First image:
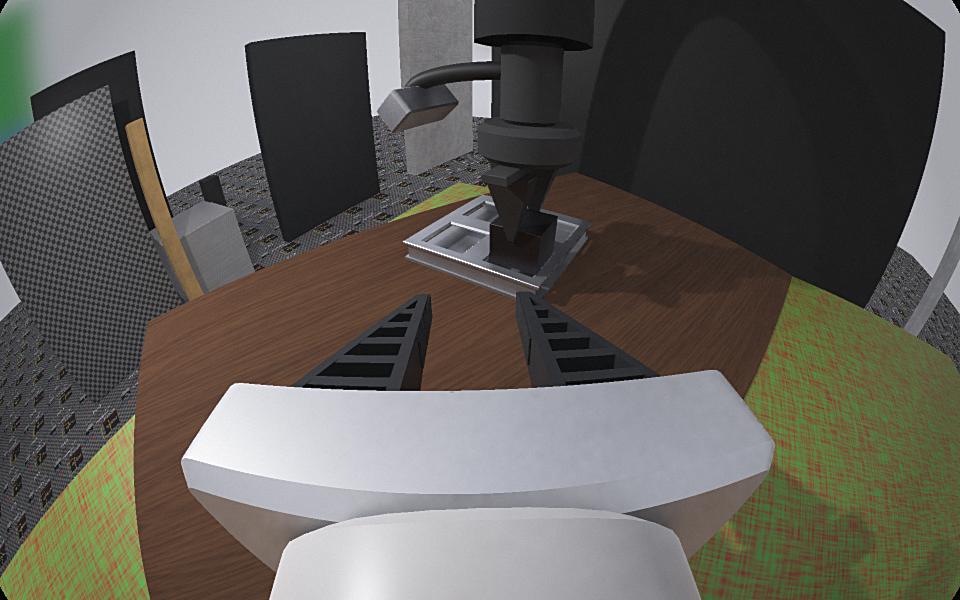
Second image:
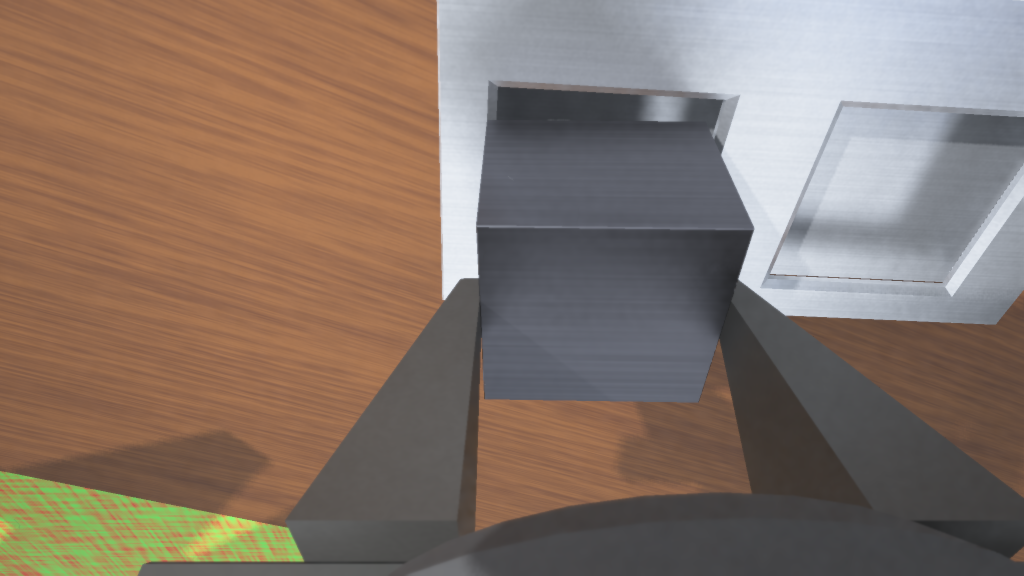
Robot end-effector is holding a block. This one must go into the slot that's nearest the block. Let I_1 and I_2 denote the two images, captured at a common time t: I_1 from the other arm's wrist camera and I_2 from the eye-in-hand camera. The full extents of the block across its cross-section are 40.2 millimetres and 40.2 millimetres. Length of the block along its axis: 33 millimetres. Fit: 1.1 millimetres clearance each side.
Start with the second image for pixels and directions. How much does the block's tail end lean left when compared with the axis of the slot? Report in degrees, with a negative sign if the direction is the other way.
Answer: 1

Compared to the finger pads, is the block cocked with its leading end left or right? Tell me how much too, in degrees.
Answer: Right, 1°

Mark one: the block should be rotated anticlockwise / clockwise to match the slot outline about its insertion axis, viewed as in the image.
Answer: clockwise

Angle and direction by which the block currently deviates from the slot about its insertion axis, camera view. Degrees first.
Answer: 3° counterclockwise

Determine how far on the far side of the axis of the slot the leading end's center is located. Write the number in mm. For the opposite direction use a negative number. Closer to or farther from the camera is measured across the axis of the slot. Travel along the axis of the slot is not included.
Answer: 2.2

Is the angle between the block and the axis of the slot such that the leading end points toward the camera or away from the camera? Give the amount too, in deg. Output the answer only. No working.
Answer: 0°
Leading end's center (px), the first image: (522, 256)
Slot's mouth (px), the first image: (520, 256)
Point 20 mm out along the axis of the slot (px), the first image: (521, 234)
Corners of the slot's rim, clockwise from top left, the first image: (484, 260), (509, 239), (553, 252), (532, 276)
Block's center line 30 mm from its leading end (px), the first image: (524, 223)
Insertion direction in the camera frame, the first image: [0.00, 0.79, 0.62]
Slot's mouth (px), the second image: (596, 195)
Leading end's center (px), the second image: (587, 210)
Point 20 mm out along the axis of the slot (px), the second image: (607, 255)
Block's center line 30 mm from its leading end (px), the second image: (599, 311)
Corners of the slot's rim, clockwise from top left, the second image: (497, 89), (728, 103), (674, 278), (489, 269)
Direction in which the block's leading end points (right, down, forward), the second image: [0.02, -0.67, 0.75]
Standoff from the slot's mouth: 1.8 mm
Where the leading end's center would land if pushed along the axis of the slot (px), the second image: (586, 205)
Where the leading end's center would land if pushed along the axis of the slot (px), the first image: (522, 257)

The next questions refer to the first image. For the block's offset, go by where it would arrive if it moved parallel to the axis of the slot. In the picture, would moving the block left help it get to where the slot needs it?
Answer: Yes

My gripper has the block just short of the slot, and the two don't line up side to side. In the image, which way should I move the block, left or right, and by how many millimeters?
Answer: Left, 1.8 mm
